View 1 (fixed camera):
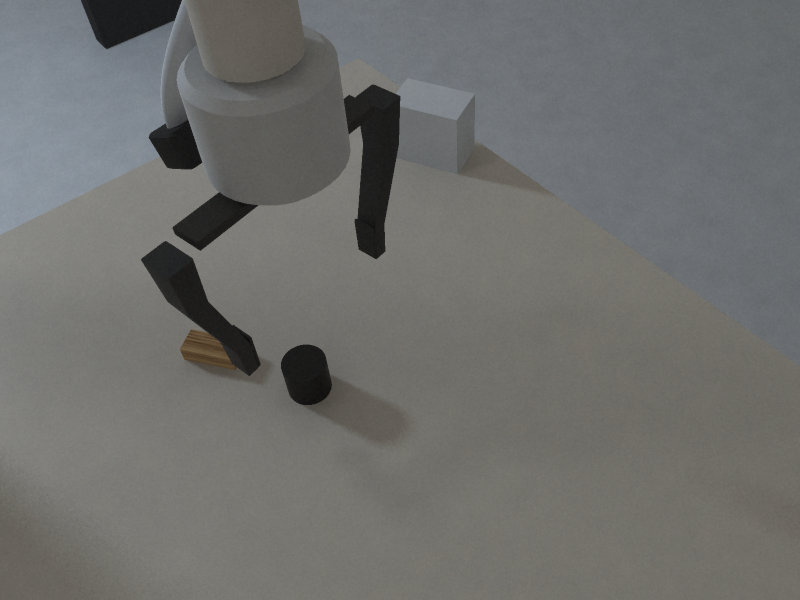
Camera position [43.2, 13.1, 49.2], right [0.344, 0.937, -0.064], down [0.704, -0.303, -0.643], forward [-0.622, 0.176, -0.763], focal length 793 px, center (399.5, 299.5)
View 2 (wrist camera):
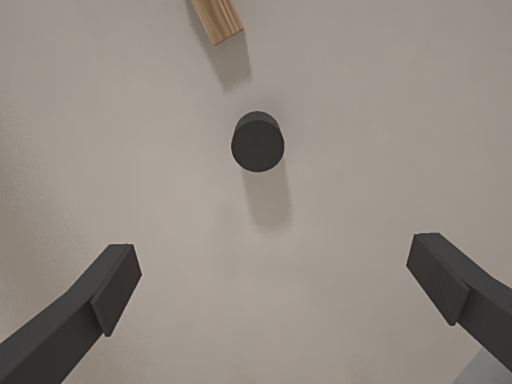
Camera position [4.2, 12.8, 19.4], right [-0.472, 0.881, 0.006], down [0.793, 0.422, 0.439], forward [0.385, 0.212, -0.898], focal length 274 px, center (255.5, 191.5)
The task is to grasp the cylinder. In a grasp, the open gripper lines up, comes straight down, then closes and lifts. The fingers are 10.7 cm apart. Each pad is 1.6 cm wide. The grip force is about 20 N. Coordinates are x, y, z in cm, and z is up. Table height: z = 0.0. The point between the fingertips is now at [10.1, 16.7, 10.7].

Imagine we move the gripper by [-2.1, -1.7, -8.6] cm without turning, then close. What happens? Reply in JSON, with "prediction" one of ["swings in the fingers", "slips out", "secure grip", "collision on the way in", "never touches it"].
{"prediction": "secure grip"}

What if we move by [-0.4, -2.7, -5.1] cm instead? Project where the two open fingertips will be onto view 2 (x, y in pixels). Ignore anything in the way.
[128, 174] and [327, 166]

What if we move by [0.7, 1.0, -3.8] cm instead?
[179, 229] and [378, 222]
